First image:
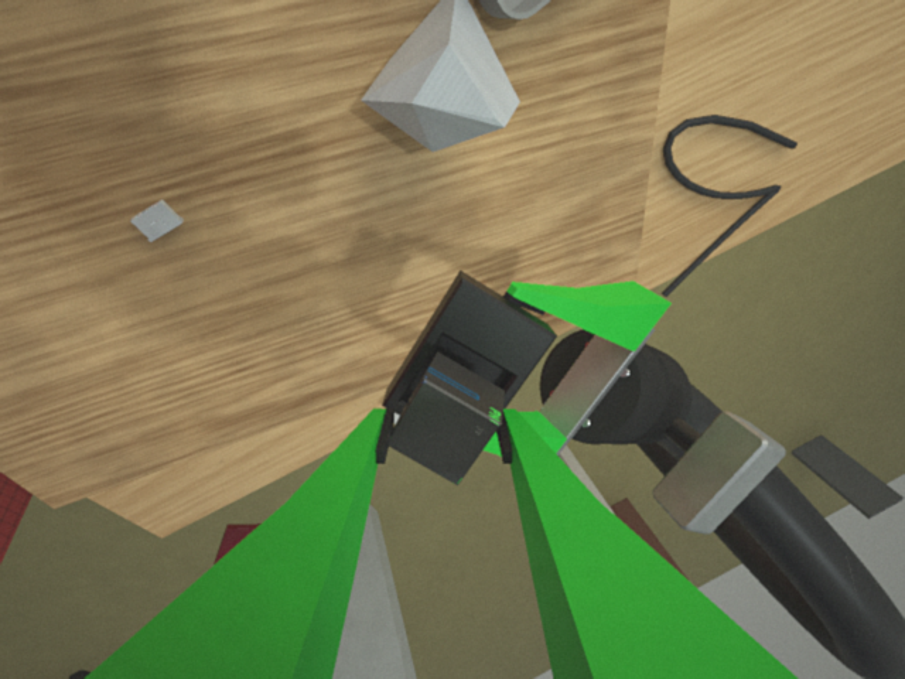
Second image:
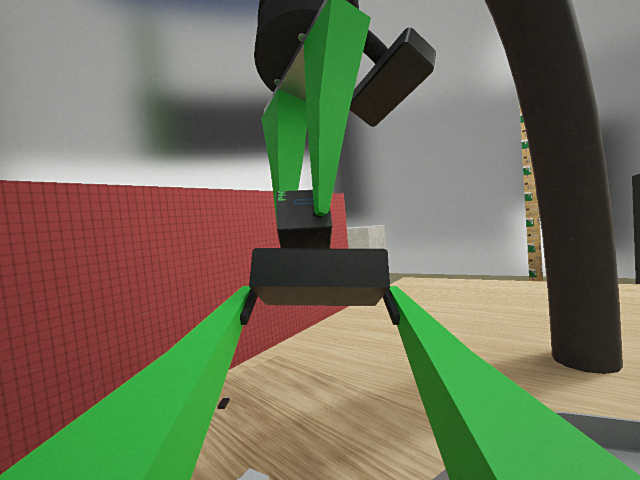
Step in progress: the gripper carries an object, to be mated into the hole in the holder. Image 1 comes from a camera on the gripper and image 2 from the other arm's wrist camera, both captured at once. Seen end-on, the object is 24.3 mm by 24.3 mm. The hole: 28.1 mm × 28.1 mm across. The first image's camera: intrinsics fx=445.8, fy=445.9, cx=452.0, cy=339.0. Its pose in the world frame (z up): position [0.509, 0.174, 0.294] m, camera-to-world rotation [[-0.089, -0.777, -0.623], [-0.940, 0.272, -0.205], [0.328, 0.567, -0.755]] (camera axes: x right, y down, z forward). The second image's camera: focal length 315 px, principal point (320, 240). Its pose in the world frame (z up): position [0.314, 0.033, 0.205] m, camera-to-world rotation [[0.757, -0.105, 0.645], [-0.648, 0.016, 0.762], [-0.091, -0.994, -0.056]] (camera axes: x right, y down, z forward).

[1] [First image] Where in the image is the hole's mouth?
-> (457, 389)
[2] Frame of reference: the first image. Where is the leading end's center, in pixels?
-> (452, 400)
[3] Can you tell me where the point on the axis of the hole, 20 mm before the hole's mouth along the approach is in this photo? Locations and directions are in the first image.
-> (458, 417)
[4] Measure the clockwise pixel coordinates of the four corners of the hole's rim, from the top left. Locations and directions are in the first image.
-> (443, 336), (513, 376), (469, 438), (401, 402)
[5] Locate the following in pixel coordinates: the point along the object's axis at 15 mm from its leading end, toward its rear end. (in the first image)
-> (445, 422)
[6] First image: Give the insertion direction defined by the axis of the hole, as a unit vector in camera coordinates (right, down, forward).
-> [-0.02, -0.31, 0.95]
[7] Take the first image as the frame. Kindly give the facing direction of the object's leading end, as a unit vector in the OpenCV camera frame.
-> [0.15, -0.32, 0.94]
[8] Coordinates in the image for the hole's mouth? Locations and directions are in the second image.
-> (304, 262)
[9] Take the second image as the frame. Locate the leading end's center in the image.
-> (305, 242)
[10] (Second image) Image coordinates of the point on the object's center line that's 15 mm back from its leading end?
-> (303, 216)
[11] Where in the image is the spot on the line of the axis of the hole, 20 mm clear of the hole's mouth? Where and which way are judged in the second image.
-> (305, 222)
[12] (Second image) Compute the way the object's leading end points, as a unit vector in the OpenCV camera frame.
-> [0.08, 0.86, -0.50]
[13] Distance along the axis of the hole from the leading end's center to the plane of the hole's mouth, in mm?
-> 10 mm
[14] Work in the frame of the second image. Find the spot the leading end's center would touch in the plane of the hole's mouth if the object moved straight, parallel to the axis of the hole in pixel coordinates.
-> (304, 263)
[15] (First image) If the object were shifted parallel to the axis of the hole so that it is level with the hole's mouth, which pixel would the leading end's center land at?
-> (452, 386)
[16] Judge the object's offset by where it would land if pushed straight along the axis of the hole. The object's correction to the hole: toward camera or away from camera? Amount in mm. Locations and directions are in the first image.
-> Away from camera, 1 mm.
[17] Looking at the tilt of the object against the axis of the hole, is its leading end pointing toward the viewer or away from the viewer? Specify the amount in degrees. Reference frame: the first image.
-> 0°
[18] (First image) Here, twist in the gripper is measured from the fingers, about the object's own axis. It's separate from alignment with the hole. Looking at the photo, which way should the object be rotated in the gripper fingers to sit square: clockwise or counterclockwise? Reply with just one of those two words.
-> counterclockwise
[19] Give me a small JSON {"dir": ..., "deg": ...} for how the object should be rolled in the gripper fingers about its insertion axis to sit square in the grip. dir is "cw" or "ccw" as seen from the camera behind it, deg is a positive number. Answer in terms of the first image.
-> {"dir": "ccw", "deg": 29}
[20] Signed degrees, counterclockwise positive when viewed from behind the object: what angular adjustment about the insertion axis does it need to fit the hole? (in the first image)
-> -2
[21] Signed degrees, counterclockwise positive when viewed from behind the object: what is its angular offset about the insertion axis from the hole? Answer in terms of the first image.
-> +2
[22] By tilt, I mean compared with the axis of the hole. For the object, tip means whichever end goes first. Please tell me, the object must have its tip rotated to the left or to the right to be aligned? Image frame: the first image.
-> To the left.
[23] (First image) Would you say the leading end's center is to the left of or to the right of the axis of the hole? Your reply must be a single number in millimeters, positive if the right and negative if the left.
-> -2
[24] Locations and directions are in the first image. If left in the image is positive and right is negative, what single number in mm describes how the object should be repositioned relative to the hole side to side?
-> -2 mm
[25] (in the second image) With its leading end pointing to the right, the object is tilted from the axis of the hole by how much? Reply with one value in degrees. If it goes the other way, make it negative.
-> 5
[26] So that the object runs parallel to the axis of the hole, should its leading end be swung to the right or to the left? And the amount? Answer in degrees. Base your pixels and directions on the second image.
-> 5° left
